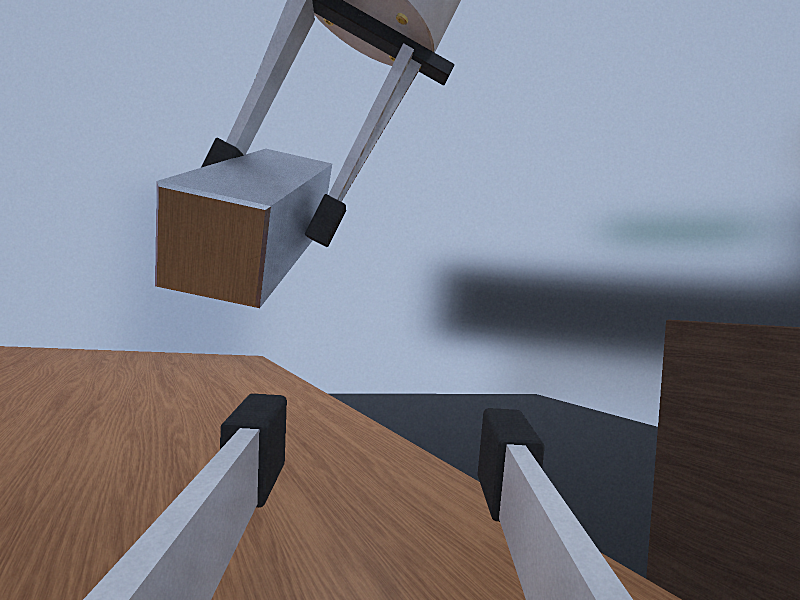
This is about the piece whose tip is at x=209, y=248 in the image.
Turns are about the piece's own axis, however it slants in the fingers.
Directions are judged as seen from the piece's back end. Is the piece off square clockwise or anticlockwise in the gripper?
clockwise
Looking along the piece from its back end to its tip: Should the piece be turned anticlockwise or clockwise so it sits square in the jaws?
anticlockwise
